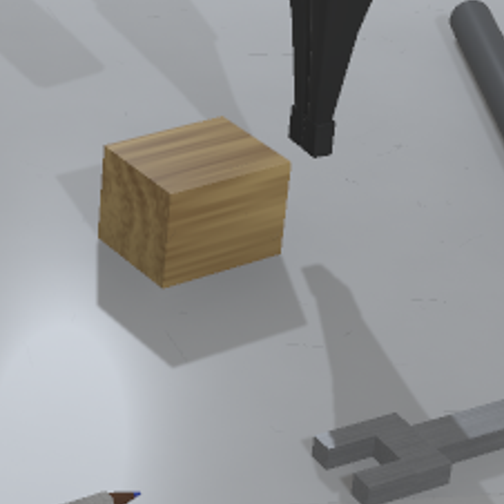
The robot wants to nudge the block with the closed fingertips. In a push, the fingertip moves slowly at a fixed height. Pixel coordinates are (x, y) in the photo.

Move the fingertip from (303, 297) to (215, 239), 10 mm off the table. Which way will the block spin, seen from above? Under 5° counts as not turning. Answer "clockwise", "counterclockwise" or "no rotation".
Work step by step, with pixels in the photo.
In the photo, it goes mostly left.
The center of mass is at (193, 200). Projected to the push's height, it's at (191, 223).
The push's line passes through the center of mass.
Pushing left, through the center of mass, slides it with almost no turn.
Answer: no rotation
